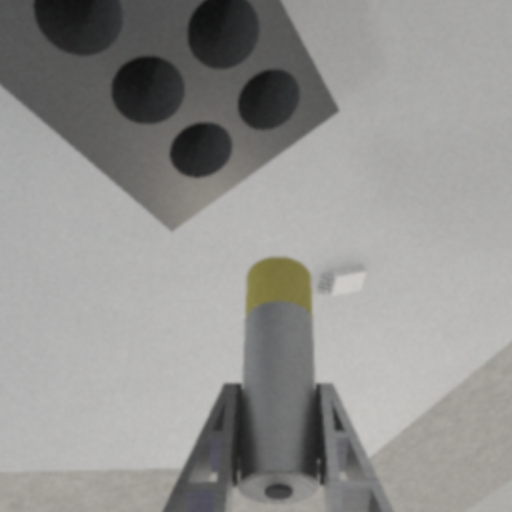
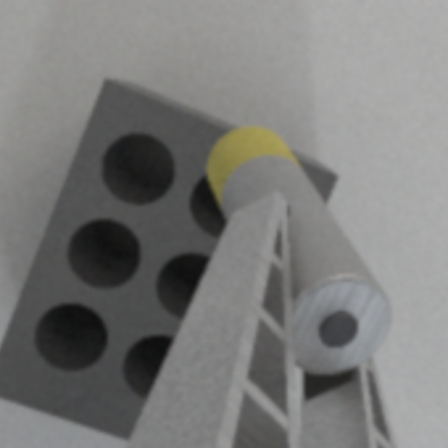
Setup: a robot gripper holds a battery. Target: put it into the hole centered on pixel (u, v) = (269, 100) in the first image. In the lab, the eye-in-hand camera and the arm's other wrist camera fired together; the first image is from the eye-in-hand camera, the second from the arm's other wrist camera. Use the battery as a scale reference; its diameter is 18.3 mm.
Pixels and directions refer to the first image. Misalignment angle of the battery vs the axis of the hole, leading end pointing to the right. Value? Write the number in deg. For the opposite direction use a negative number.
+19

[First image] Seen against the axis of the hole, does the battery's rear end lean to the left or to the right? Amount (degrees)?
left, 19 deg

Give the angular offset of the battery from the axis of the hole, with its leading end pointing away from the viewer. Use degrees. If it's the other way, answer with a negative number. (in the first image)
+11

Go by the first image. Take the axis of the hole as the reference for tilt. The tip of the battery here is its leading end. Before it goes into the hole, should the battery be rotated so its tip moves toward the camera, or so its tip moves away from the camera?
It should be rotated so its tip moves toward the camera.

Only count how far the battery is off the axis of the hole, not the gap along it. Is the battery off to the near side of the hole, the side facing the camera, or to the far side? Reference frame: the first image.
far

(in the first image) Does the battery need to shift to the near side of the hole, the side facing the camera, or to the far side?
near
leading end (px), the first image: (279, 278)
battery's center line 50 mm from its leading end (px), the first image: (278, 431)
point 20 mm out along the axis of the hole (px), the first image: (295, 144)
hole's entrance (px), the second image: (138, 169)
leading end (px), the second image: (248, 165)
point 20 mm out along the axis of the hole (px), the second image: (129, 176)
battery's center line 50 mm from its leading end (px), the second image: (311, 279)
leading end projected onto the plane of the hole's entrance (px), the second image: (245, 152)
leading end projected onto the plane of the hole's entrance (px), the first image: (229, 180)
